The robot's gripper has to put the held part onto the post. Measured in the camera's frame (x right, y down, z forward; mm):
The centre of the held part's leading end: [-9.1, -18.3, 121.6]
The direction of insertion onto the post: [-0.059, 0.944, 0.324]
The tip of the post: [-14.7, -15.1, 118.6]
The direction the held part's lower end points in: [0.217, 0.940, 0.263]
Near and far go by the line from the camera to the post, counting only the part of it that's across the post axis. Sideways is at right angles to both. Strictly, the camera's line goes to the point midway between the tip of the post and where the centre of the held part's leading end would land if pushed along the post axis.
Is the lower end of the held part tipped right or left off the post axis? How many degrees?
16° right
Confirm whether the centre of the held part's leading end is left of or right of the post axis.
Right
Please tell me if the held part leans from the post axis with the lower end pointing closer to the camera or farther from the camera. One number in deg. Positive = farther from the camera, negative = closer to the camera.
-5
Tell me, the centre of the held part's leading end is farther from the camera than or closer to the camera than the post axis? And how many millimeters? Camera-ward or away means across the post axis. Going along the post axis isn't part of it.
3.4 mm farther
